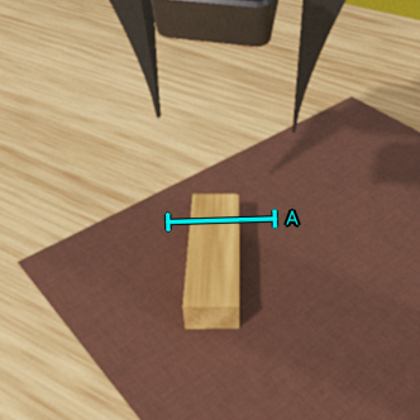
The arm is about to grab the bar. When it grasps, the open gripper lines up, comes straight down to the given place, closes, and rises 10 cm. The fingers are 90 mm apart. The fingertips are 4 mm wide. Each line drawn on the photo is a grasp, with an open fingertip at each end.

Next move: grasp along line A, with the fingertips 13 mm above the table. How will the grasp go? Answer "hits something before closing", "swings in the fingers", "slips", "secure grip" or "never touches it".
secure grip
